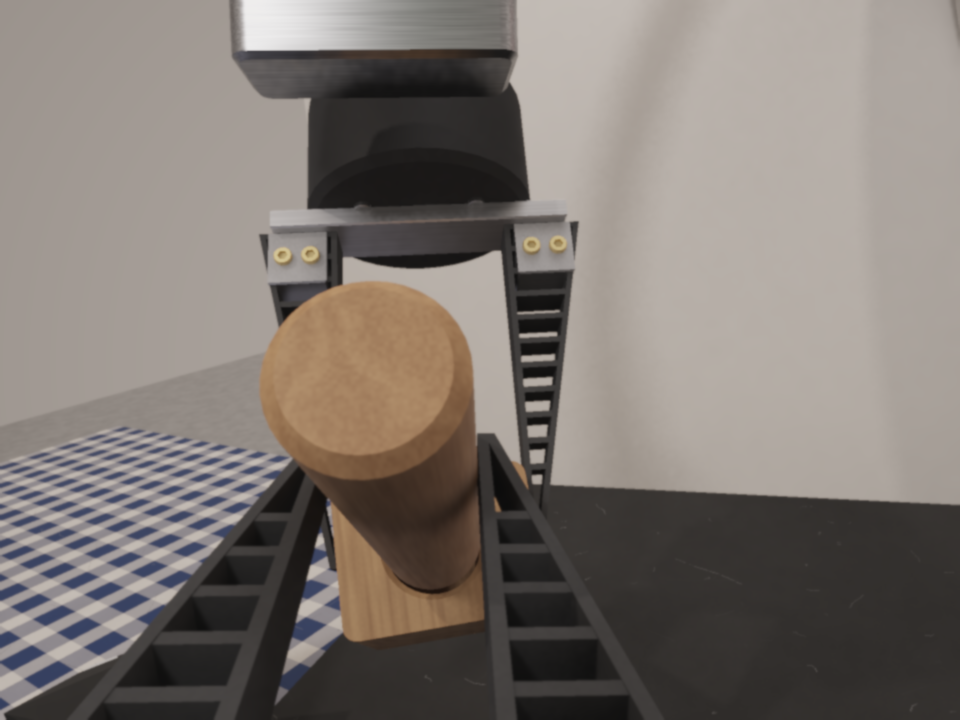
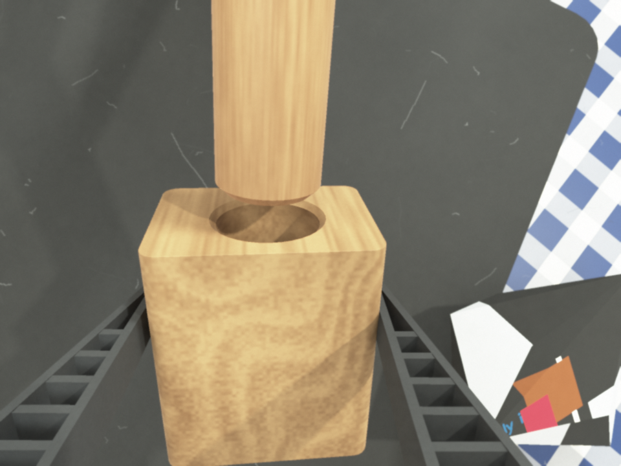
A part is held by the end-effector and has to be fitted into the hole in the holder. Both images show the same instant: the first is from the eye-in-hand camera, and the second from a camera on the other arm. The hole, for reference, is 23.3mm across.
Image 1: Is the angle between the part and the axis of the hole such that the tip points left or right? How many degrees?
right, 2°
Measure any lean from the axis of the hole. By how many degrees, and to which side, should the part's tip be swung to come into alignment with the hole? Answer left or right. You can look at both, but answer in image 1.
2 degrees, left
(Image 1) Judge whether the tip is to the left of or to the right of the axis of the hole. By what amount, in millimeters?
left, 0.1 mm
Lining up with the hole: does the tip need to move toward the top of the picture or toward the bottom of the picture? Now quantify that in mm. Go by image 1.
up, 0.2 mm
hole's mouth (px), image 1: [433, 543]
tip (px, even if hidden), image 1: [432, 539]
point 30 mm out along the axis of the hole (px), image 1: [429, 519]
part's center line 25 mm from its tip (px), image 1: [423, 519]
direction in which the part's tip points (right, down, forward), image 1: [0.01, 0.39, 0.92]
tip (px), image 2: [268, 189]
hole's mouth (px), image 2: [268, 216]
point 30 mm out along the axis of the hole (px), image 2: [266, 77]
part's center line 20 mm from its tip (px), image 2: [270, 95]
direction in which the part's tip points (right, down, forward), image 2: [-0.06, 0.90, 0.43]
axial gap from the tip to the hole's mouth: 6.5 mm
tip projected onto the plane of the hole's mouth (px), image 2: [268, 216]
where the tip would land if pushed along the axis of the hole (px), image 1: [432, 544]
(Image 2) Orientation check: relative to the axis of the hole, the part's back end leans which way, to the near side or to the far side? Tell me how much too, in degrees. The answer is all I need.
0°
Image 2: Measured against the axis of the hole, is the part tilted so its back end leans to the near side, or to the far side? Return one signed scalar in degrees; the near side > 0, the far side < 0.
0
